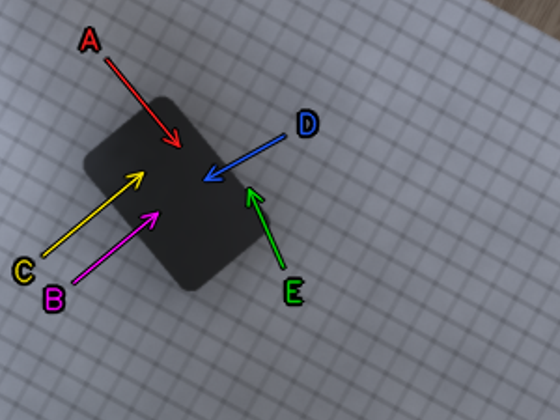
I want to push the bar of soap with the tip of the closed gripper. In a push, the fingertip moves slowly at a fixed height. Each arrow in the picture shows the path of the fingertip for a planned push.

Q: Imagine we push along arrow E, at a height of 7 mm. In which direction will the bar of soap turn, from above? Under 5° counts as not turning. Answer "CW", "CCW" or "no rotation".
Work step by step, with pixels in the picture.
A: The push goes from [283, 267] to [249, 189].
In the picture, it goes mostly up.
The center of mass is at [177, 195].
The push's line passes right of the center of mass.
Pushing up, right of the center of mass, turns it counterclockwise.
Answer: CCW
